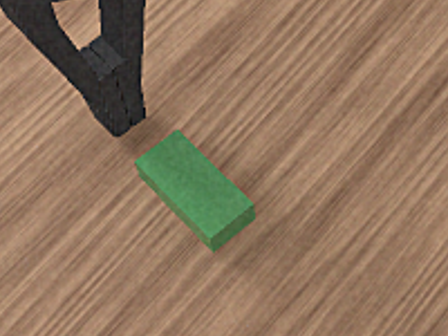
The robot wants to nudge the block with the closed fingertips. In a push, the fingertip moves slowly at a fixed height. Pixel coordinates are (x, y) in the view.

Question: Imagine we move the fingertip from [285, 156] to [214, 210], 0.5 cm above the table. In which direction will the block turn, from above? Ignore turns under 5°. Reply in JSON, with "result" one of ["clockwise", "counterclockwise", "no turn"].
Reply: {"result": "clockwise"}

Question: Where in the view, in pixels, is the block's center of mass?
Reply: [195, 190]

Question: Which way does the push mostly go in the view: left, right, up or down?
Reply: left
